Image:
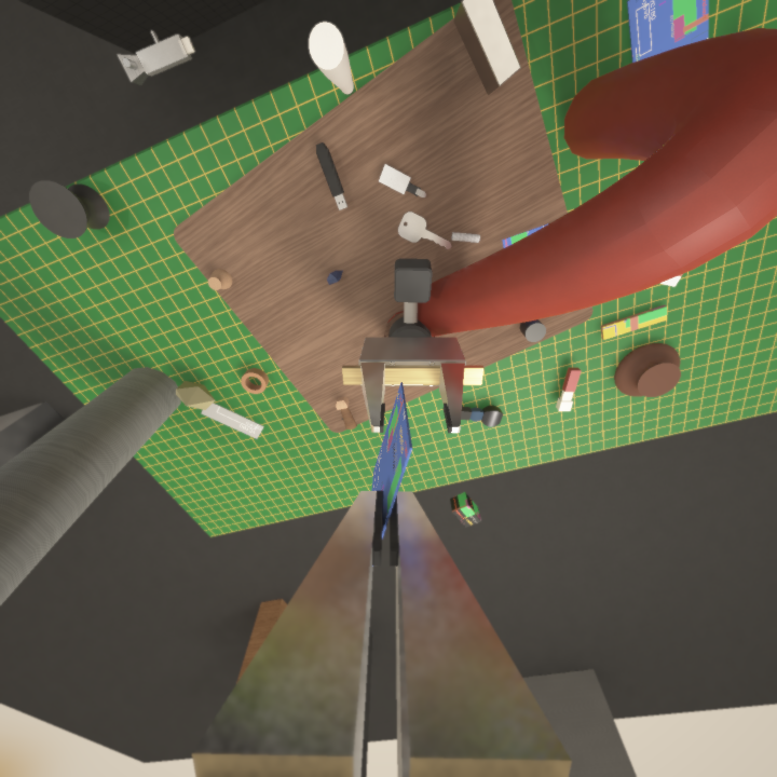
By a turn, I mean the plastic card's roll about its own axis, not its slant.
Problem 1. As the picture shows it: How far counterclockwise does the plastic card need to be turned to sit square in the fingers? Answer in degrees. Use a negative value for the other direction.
15

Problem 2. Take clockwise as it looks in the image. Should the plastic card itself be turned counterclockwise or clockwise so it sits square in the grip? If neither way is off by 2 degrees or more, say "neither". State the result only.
counterclockwise

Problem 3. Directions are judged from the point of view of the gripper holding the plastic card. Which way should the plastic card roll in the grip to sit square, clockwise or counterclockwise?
counterclockwise

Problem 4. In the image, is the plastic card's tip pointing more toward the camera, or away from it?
away

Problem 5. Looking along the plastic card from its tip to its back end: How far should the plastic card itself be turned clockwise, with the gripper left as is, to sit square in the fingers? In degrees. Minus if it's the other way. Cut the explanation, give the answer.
15
